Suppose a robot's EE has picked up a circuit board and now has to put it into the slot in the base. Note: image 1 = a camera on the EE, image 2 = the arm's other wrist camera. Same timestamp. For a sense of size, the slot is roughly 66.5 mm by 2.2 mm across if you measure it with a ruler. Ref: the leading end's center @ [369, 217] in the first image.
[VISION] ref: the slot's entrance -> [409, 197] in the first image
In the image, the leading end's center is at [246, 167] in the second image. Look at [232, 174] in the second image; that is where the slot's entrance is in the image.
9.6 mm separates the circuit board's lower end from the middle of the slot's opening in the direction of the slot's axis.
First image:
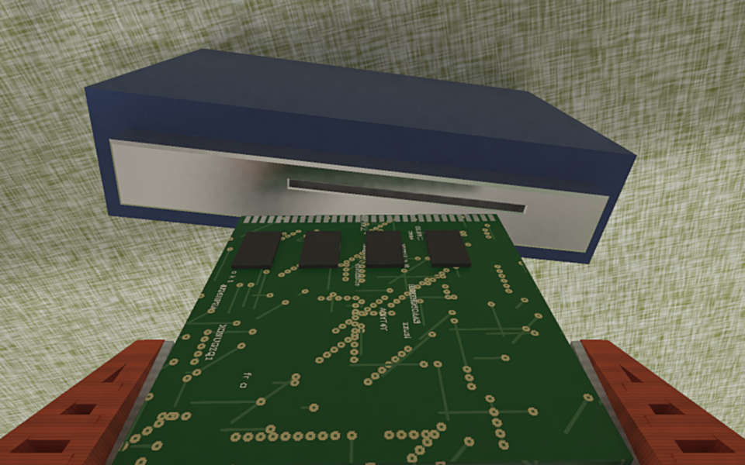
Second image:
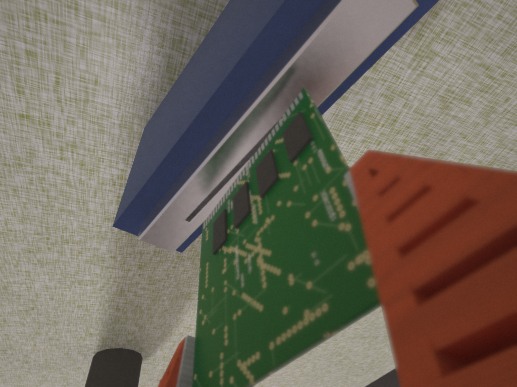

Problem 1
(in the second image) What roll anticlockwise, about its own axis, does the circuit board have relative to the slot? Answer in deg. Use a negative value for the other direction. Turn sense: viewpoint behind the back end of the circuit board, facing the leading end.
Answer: 7

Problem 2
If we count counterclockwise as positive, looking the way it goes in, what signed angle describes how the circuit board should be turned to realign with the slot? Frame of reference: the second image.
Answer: -7°

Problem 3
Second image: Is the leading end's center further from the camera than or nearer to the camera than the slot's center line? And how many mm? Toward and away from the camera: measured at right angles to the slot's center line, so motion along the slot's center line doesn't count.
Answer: 9.8 mm nearer

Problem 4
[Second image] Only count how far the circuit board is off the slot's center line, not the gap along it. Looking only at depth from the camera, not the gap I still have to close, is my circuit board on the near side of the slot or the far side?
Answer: It's on the near side.

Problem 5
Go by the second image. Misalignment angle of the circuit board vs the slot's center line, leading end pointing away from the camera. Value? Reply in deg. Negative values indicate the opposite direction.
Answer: 1

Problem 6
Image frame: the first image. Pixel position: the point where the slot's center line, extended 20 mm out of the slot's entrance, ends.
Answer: [417, 231]

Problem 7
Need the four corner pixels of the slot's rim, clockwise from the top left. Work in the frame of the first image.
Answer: [291, 180], [523, 206], [521, 213], [291, 187]

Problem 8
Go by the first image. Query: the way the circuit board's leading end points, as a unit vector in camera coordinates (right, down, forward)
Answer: [-0.01, -0.51, 0.86]

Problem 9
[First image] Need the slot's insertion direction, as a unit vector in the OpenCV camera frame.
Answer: [-0.02, -0.48, 0.87]

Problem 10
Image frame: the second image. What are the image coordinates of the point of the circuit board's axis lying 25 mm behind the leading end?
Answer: [252, 217]

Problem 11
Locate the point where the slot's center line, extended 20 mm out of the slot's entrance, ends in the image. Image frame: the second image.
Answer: [235, 209]

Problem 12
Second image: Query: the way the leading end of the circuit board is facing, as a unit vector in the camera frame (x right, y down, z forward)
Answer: [-0.08, -0.65, 0.75]

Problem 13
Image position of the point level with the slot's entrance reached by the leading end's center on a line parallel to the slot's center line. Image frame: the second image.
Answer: [244, 152]

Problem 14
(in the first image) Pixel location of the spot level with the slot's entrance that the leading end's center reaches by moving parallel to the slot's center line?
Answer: [369, 201]

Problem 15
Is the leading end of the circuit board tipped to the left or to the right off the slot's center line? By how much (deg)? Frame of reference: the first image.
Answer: 0°

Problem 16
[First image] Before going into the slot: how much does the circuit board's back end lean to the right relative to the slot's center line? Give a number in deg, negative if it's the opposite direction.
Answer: 0

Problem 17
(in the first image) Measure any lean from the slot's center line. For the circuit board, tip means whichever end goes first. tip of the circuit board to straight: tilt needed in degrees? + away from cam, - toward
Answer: +2°

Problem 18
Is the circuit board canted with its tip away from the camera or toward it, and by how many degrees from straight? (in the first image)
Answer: Tip toward the camera, 2°
